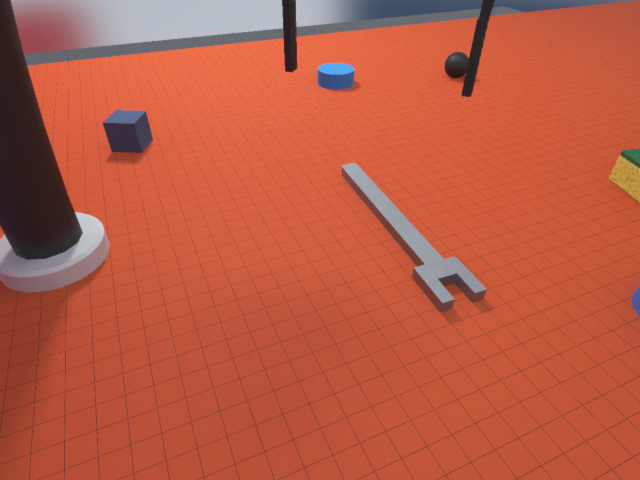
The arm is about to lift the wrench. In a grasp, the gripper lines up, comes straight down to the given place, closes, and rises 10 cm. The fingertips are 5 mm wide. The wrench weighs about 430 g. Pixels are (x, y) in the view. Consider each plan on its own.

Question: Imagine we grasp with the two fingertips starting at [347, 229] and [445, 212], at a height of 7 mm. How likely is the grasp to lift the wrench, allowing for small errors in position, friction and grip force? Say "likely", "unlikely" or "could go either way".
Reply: likely

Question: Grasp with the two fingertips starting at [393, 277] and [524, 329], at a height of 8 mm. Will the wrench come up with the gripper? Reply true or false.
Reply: false

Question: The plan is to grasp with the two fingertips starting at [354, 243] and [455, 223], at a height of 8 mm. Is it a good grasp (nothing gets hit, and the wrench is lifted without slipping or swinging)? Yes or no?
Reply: Yes

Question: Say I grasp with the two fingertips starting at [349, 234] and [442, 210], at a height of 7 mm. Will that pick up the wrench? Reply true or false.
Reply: true
